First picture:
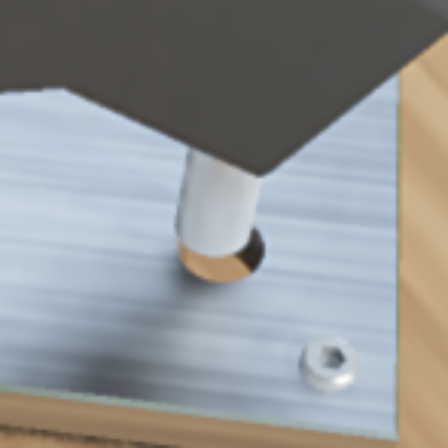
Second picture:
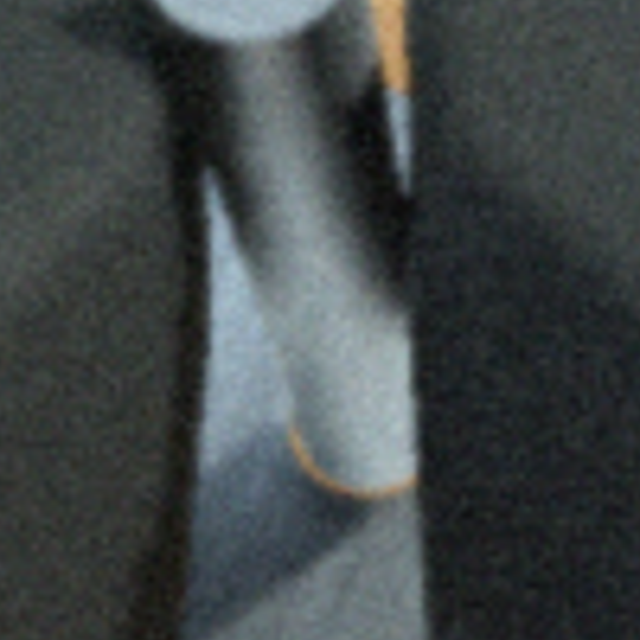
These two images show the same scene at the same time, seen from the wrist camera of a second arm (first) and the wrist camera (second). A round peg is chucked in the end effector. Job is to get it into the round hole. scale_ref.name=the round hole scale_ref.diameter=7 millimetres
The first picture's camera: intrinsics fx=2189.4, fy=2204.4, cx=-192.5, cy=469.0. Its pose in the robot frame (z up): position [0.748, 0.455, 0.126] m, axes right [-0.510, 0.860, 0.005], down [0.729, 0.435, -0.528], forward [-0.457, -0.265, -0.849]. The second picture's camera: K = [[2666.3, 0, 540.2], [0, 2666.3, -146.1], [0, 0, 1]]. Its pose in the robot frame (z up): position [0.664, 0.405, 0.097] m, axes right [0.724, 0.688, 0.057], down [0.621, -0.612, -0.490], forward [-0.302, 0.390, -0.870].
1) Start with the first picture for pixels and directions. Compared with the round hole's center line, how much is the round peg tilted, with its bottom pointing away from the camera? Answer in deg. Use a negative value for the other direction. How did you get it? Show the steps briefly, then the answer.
If it were straight, the round peg would be seen about 39° from end-on
It's seen about 43° from end-on
Its back end leans 43 - 39 = 4° away from the camera, so its bottom points towards the camera
Final answer: -4
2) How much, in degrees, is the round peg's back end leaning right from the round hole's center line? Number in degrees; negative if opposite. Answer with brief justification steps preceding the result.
Bottom at x=212, y=227
10 mm back along its center line: x=230, y=135
If it were straight, that would be at x=234, y=142
The difference has a component of 5.8 px left
At about 13.75 px/mm, that's 5.8 / 13.75 = 0.4 mm
Its back end leans asin(0.4 / 10) = 2° that way, so its bottom points right
Final answer: -2
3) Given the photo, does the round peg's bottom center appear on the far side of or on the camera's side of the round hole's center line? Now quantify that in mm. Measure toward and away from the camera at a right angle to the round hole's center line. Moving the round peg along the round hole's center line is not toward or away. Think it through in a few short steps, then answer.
The first picture: bottom at x=212, y=227, round hole at x=220, y=246
The second picture: bottom at x=369, y=418, round hole at x=371, y=411
Let g be the gap along the axis, d the offset away from the first picture's camera, and s the offset to the right in the first picture
s ≈ -1.0 mm
In the first picture it looks 1.2 mm out along the axis: 0.63 g + 0.78 d = 1.2
In the second picture it looks -0.1 mm across the axis (right is positive): -0.85 d + 0.52 s = -0.1
Solving: g = 2.5 mm, d = -0.5 mm
Final answer: 0.5 mm to the camera's side
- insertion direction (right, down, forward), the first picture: [-0.01, 0.53, 0.85]
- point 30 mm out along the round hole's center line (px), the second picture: x=373, y=117
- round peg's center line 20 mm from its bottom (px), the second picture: x=324, y=238
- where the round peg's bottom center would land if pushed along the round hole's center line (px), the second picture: x=369, y=437
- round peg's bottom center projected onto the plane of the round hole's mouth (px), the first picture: x=206, y=248
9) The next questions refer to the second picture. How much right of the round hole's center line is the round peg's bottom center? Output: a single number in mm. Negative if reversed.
-0.1
